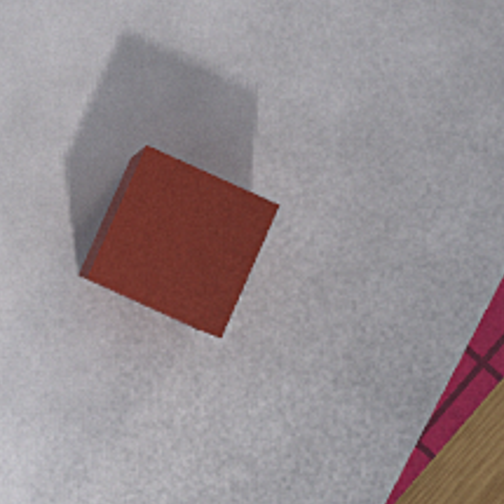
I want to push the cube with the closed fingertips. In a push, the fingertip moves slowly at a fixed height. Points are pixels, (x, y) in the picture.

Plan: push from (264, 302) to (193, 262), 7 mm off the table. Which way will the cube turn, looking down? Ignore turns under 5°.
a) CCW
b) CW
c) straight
c
